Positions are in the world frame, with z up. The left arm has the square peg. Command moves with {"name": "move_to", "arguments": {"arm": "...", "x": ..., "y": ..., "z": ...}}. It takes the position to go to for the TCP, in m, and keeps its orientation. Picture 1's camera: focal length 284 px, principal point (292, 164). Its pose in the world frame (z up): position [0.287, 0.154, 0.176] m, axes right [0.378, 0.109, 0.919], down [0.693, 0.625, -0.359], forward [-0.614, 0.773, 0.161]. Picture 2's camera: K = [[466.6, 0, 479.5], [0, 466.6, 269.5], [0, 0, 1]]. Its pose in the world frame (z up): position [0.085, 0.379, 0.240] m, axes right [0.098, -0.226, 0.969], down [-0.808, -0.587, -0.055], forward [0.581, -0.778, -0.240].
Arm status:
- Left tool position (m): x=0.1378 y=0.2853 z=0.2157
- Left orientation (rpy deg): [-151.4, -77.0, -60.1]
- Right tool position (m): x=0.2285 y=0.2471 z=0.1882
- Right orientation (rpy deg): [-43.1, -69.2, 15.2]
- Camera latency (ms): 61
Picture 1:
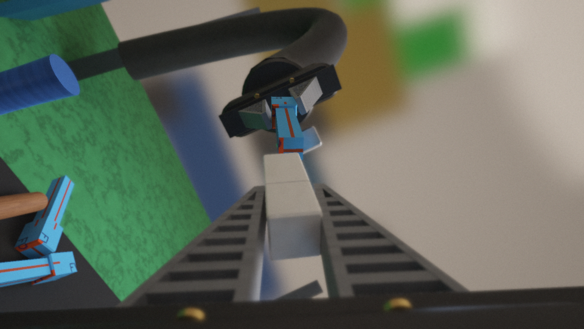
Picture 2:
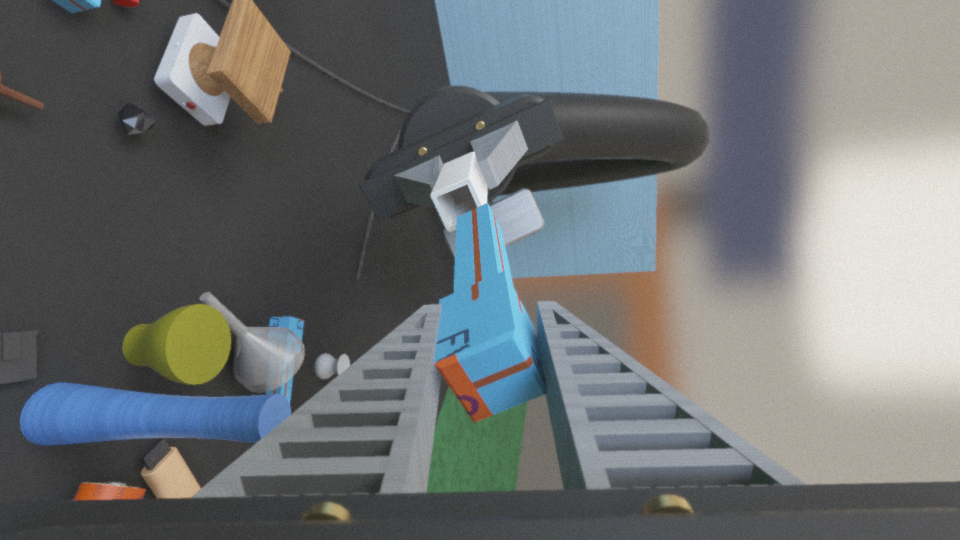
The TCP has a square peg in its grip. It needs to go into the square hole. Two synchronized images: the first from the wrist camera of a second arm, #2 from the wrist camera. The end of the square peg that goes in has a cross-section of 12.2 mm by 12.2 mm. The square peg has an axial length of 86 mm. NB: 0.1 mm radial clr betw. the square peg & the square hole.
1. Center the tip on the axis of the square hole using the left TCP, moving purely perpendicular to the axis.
{"name": "move_to", "arguments": {"arm": "left", "x": 0.1392, "y": 0.2906, "z": 0.2086}}
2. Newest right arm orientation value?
[-43.1, -69.2, 15.2]
